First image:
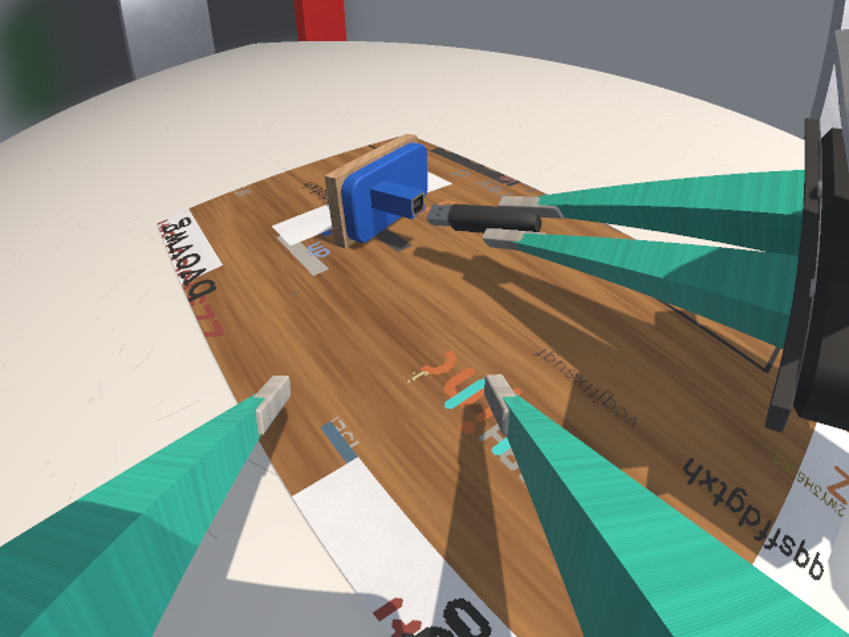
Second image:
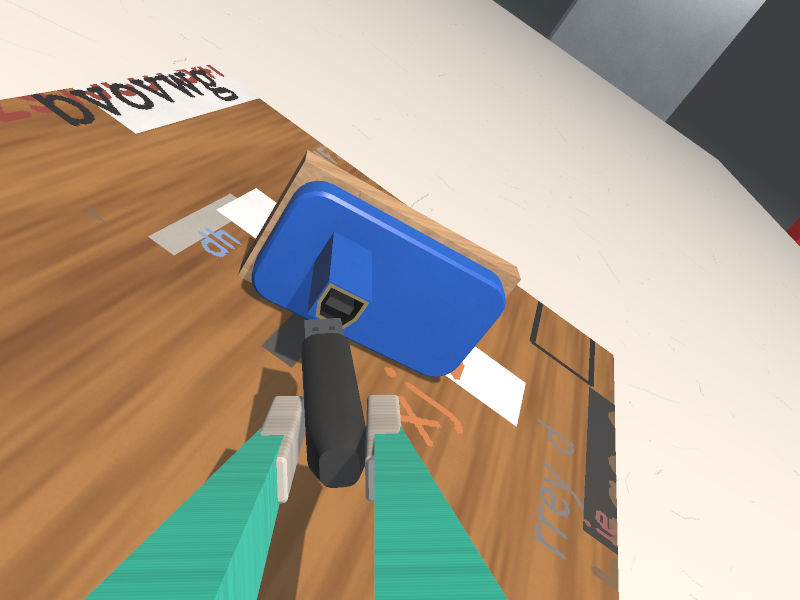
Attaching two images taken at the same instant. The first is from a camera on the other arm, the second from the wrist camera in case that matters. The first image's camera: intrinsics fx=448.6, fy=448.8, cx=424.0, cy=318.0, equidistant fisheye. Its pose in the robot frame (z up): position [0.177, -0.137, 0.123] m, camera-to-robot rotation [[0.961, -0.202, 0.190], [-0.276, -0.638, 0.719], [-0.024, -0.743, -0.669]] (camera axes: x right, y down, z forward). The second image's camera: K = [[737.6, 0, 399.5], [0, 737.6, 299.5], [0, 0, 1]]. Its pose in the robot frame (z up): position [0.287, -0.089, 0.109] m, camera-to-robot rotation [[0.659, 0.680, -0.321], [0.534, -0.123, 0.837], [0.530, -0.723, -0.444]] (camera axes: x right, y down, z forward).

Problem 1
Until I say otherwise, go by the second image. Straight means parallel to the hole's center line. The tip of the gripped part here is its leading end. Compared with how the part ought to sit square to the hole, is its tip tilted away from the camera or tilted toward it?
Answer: Away from the camera

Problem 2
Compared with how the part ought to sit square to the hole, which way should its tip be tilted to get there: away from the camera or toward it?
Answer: Toward it

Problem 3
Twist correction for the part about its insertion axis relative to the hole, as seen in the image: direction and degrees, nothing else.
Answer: clockwise 31.3°
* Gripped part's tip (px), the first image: (432, 215)
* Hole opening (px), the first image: (418, 204)
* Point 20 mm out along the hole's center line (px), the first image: (455, 215)
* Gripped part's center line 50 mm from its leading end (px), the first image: (533, 223)
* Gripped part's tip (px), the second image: (323, 333)
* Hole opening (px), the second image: (339, 308)
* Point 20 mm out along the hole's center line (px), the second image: (335, 360)
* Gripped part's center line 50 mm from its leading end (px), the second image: (338, 461)
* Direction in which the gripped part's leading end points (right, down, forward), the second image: [-0.15, -0.37, 0.92]
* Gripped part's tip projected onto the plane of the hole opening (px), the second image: (325, 310)
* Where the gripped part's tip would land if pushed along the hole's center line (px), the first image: (415, 211)

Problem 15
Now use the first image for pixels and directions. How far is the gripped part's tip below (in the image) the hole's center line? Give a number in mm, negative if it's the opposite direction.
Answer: 3

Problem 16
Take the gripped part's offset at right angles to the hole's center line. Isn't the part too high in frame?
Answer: No
